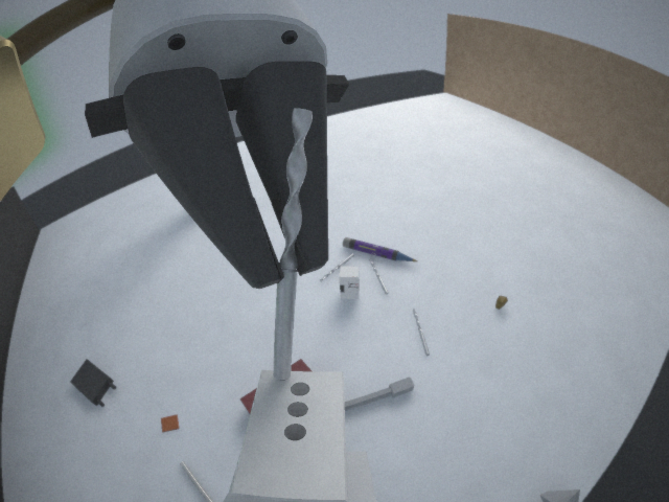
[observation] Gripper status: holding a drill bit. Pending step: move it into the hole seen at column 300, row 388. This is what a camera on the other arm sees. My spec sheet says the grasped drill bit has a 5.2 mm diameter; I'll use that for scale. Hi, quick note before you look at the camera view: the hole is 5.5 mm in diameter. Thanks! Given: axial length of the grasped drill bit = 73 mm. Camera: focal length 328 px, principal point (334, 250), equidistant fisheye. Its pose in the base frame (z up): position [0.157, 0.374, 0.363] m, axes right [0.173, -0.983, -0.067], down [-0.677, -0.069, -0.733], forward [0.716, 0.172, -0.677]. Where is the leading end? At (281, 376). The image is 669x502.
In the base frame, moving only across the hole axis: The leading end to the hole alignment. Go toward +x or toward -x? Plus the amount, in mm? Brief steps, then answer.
Move to the right ≈ 4.8 mm, along [0.34, -0.93, -0.13]
Move away from the viewer ≈ -5.4 mm, along [0.87, 0.36, -0.34]
x: 4.8 × 0.34 + -5.4 × 0.87 = -3.1 mm
Answer: -x, 3.1 mm
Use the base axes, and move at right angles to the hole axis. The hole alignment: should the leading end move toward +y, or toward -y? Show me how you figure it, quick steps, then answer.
Move to the right ≈ 4.8 mm, along [0.34, -0.93, -0.13]
Move away from the viewer ≈ -5.4 mm, along [0.87, 0.36, -0.34]
y: 4.8 × -0.93 + -5.4 × 0.36 = -6.4 mm
Answer: -y
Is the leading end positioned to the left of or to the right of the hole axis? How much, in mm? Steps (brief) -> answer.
Leading end at (281, 376), hole at (300, 388)
Gap along the axis ≈ 0.6 mm
Pushed straight in, it lands at (282, 377)
Its miss has a component of 16.7 px to the left
Scale that way ≈ 3.46 px/mm
Offset = 16.7 / 3.46 = 4.8 mm
Answer: left, 4.8 mm
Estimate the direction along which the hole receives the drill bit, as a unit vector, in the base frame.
[-0.36, 0.00, -0.93]
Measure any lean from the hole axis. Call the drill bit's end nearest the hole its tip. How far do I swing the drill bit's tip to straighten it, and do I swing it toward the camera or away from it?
9°, away from the camera
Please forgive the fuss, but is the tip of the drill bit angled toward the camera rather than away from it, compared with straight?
Yes
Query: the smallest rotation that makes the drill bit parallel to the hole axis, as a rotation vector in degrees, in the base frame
[-4, -12, 1]
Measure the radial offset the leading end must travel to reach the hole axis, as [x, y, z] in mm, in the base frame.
[-3.1, -6.4, 1.2]
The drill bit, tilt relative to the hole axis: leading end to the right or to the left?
left
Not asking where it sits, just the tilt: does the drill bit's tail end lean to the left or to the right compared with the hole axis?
right
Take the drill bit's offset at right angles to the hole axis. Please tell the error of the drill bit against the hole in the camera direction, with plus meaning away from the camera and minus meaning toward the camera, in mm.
+5.4 mm
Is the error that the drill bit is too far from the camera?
Yes
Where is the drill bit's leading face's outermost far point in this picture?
(281, 372)
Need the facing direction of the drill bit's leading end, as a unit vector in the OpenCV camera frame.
[-0.10, 0.98, 0.19]
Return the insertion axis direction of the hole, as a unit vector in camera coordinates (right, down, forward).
[0.00, 0.93, 0.37]
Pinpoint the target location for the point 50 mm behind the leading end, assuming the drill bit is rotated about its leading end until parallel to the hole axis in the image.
(265, 207)
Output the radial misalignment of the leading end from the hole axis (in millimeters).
7.2 mm
